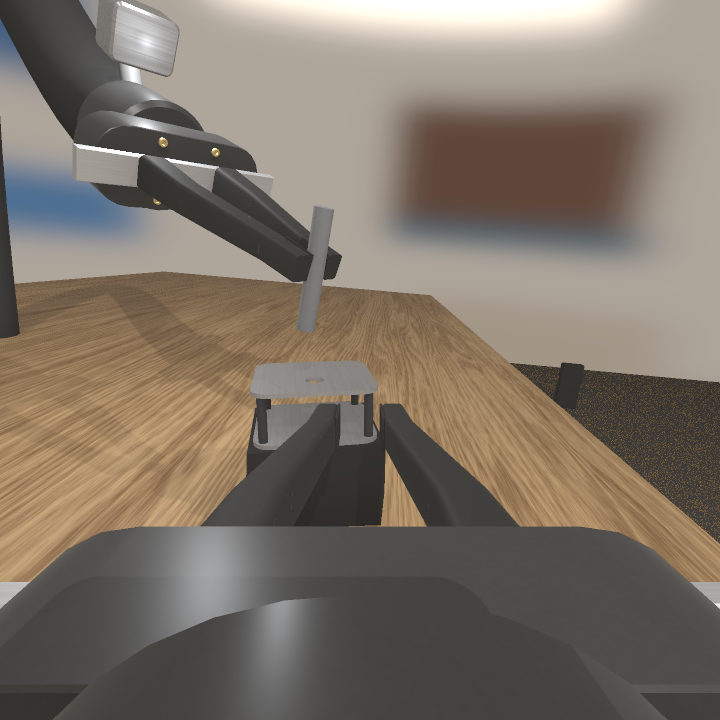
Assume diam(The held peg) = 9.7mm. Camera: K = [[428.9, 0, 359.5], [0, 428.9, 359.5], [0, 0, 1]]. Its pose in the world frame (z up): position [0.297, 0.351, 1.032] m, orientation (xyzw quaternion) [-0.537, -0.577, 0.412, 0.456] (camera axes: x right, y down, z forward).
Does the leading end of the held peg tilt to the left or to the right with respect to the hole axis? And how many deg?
left, 10°

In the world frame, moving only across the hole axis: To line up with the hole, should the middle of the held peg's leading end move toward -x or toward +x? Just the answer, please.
-x

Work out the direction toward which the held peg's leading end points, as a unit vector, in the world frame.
[-0.15, -0.11, -0.98]

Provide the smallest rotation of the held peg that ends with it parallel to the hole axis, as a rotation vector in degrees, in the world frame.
[11, -8, -1]

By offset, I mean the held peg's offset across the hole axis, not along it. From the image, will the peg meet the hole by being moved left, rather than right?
No

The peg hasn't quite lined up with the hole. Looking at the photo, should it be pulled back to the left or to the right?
It should be pulled back to the right.

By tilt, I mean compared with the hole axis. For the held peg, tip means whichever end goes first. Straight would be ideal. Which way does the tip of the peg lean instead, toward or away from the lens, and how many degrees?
Away from the lens, 9°

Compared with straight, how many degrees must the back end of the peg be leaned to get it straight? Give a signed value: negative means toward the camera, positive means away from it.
+9°

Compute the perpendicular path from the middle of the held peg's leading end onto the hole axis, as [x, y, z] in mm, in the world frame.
[-3.5, 3.9, 0.3]

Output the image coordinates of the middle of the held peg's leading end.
x=305, y=329

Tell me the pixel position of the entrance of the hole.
x=314, y=380

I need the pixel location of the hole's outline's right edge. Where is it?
x=324, y=379

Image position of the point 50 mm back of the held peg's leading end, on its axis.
x=320, y=232

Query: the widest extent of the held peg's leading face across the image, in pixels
19 px

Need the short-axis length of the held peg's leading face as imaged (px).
6 px

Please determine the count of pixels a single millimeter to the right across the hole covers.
1.8

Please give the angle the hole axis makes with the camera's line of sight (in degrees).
72°

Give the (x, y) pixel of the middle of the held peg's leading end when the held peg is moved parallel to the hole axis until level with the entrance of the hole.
x=306, y=381

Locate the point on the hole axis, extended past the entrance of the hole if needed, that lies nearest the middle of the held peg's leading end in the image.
x=313, y=327

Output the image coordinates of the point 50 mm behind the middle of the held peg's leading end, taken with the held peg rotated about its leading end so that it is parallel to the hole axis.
x=303, y=229
